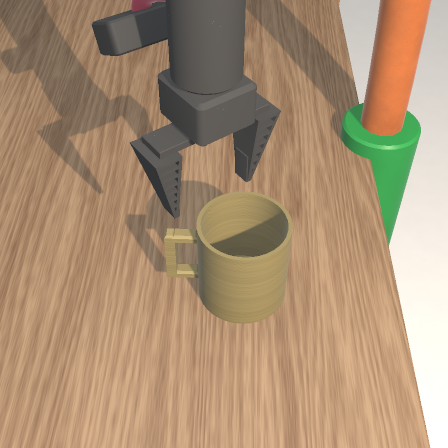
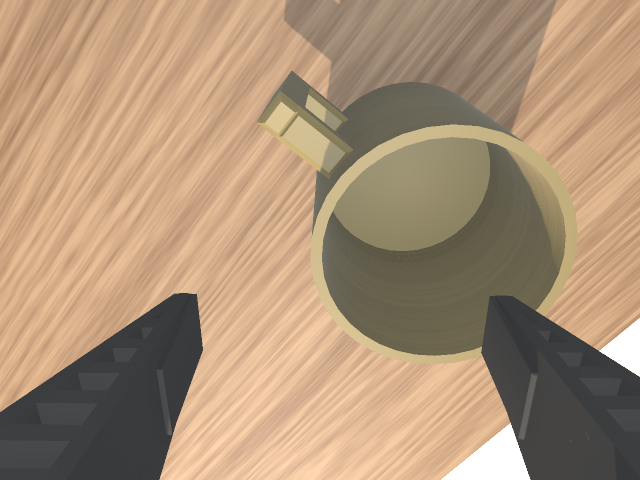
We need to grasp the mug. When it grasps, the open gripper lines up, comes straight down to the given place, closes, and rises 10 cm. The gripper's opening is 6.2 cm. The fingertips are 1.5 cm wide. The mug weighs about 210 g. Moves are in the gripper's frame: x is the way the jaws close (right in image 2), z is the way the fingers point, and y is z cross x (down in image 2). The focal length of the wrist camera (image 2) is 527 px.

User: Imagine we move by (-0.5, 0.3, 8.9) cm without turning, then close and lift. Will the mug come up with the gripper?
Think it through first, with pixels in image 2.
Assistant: Open fingertips: (242, 198) and (407, 198)
Their height above the table: 4.3 cm
Way in: clear.
The fingers overlap it by 4.2 cm from their tips.
Width at the pads: 0.6 cm
Once gripped, the pads press on it about 10° from head-on.
Weight: about 210 g
Center of mass: (406, 192), 3.3 cm horizontally from the middle of where it's gripped
The pads can hold that.
Answer: Yes.

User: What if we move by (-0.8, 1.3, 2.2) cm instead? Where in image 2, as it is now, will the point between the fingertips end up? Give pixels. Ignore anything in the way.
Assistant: (310, 320)

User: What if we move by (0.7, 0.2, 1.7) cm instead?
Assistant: (367, 292)

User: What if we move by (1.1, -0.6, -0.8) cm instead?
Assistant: (397, 322)
